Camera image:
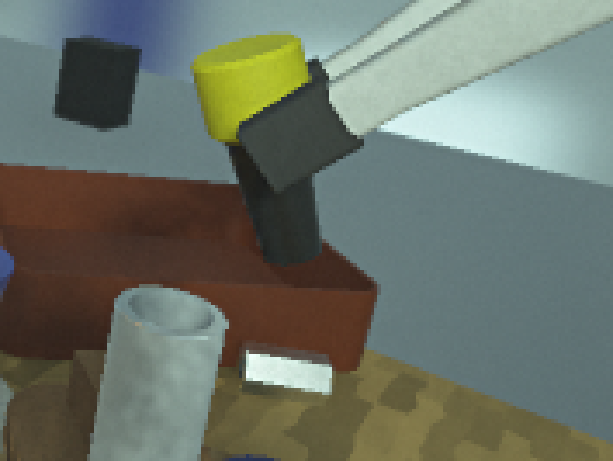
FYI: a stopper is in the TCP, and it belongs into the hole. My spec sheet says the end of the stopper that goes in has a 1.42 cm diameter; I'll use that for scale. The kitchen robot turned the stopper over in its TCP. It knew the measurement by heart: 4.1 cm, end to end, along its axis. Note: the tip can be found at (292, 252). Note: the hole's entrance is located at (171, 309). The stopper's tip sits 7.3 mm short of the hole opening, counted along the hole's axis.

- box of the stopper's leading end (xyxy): [263, 238, 322, 266]
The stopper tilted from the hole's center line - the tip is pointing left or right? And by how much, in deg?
right, 23 degrees
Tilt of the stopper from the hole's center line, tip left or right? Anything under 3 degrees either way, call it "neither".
right
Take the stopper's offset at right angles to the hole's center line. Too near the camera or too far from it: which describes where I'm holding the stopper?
Too far from it.
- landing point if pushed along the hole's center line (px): (284, 287)
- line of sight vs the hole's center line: 66 degrees
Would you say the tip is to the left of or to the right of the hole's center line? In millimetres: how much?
right, 19 mm
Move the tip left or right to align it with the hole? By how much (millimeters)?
left, 19 mm
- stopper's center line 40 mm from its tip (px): (244, 51)
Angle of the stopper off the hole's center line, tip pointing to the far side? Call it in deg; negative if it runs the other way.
8
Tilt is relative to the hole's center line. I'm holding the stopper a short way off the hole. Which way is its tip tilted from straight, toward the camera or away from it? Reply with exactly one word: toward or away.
away
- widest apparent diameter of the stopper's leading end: 59 px
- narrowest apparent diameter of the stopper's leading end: 25 px
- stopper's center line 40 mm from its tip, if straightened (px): (339, 44)
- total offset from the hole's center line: 30 mm
